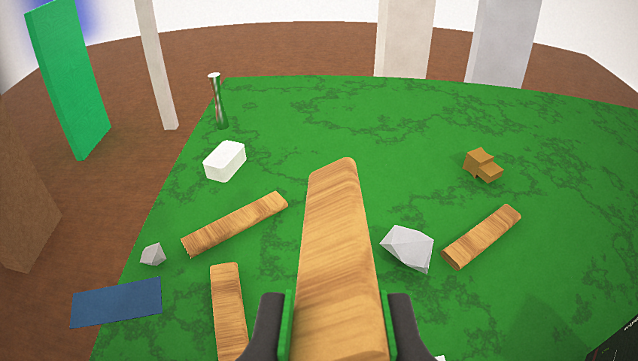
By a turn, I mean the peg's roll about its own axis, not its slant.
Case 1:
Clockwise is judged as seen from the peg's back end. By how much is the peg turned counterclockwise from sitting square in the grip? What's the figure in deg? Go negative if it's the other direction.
28

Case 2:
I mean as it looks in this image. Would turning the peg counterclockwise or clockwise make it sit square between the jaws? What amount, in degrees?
clockwise, 28 degrees
